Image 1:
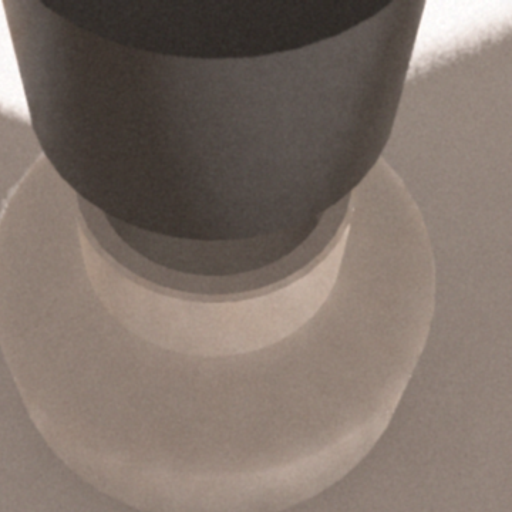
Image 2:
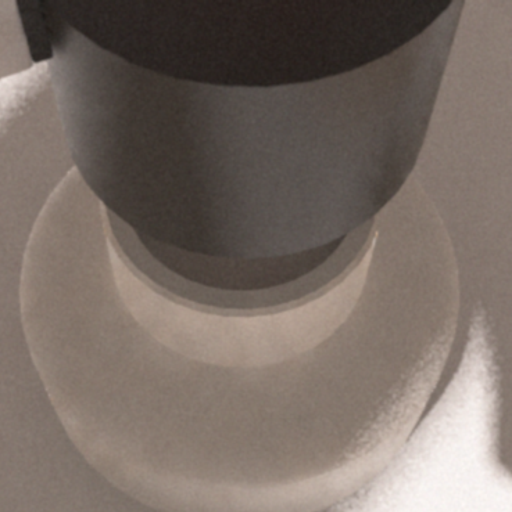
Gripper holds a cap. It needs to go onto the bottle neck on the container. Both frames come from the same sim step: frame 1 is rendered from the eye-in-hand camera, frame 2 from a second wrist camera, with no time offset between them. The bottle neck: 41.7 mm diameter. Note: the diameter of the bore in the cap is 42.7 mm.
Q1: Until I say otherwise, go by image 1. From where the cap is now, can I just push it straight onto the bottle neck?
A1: Yes. It's lined up and straight, so push it straight on.

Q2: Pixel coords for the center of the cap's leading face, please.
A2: [212, 81]

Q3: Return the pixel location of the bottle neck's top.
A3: [213, 171]

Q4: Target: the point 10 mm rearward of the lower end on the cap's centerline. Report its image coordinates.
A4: [213, 23]

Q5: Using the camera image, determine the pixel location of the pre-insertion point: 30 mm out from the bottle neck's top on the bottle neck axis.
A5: [215, 18]

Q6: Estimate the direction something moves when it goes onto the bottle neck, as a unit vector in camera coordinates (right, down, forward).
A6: [-0.01, 0.36, 0.93]

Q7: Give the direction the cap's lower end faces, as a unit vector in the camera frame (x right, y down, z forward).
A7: [-0.01, 0.36, 0.93]

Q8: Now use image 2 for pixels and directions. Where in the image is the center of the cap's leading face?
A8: [244, 100]

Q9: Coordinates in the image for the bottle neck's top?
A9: [241, 187]

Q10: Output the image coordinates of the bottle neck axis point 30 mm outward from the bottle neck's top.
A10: [243, 41]

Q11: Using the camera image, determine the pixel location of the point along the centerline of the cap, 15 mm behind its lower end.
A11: [246, 14]

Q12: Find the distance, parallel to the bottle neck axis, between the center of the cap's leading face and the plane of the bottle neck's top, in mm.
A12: 19.1 mm

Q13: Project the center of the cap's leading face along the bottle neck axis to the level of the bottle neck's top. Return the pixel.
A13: [243, 186]

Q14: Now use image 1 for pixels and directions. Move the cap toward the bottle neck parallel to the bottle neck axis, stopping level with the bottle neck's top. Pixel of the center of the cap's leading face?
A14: [211, 172]

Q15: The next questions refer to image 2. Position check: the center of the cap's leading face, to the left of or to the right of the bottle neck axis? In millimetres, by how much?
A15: Right, 0.2 mm
